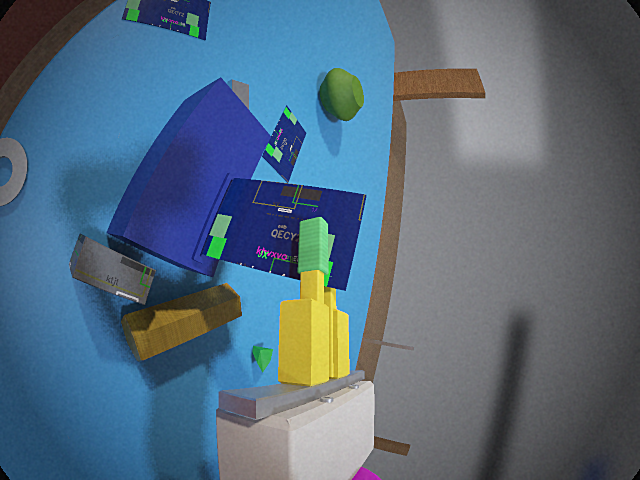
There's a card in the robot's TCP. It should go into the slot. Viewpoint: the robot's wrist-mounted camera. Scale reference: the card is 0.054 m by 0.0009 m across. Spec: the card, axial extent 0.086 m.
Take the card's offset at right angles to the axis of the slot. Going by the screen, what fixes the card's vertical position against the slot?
Bring it lower

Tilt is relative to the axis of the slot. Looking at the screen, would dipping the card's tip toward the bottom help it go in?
Yes

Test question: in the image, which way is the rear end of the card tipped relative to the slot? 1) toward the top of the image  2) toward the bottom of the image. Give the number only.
2

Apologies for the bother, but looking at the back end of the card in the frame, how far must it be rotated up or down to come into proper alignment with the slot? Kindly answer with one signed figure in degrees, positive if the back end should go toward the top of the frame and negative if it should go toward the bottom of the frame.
+9°

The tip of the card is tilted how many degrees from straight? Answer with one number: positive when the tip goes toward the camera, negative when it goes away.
+15°

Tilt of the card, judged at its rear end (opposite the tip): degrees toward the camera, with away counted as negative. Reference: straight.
-15°
